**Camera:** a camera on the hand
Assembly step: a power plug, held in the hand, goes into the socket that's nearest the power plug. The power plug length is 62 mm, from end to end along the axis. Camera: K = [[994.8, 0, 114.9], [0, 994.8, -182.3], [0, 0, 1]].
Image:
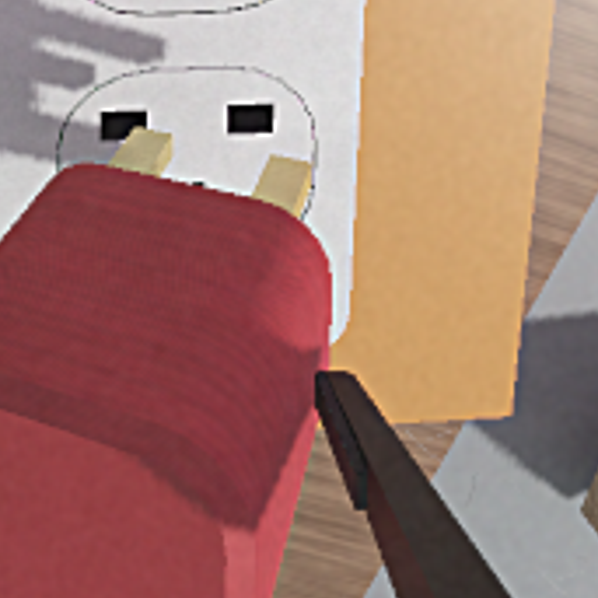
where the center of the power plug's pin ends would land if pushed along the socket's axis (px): [205, 145]
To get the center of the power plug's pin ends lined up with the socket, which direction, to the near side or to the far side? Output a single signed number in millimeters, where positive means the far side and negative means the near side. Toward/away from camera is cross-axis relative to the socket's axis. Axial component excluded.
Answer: 4.0
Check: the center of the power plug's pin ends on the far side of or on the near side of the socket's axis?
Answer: near side
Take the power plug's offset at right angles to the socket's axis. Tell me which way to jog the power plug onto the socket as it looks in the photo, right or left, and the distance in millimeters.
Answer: Left, 4.1 millimeters
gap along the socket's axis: 16.9 mm
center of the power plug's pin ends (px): [221, 208]
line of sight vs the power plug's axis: 37°
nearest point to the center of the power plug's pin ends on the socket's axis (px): [200, 234]
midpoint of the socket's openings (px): [187, 170]
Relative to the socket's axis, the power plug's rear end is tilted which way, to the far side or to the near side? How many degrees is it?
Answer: 8° to the near side
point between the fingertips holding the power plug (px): [108, 398]
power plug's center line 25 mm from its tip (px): [167, 312]
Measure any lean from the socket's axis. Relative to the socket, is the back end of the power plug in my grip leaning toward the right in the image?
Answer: No
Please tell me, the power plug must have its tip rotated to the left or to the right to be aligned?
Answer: To the left.
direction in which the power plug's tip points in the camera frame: [0.38, -0.21, 0.90]
